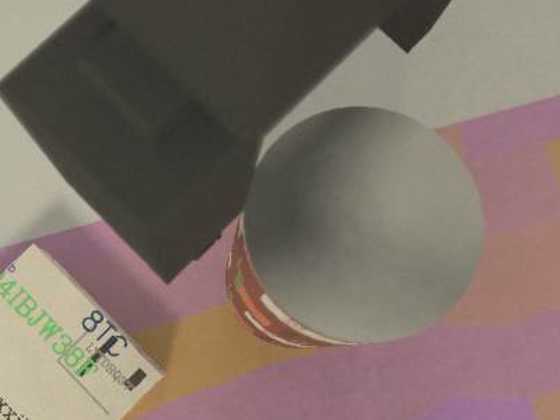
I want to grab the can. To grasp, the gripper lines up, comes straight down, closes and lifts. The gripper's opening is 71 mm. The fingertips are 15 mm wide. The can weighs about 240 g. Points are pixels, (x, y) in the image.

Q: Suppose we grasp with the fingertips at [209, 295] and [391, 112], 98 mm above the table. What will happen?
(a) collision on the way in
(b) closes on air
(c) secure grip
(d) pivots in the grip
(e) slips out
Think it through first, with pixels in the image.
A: Way in: clear.
The fingers overlap it by 36 mm from their tips.
Width at the pads: 50 mm
Once gripped, the pads press on it about 20° from head-on.
Weight: about 240 g
Center of mass: [318, 258], 14 mm horizontally from the middle of where it's gripped
The pads can hold that.
Answer: c
